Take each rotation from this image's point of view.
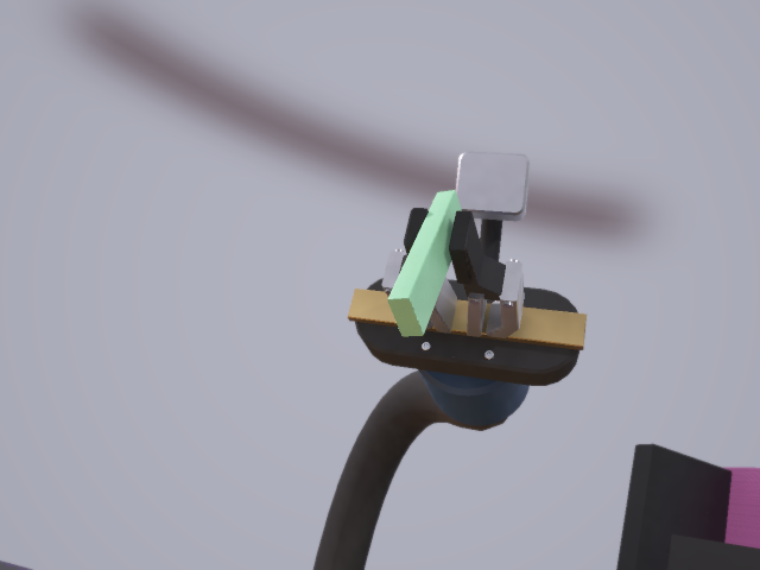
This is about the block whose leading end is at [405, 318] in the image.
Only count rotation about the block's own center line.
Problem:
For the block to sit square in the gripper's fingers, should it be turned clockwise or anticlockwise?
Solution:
Clockwise
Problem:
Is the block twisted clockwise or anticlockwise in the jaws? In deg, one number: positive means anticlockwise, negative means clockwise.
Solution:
13
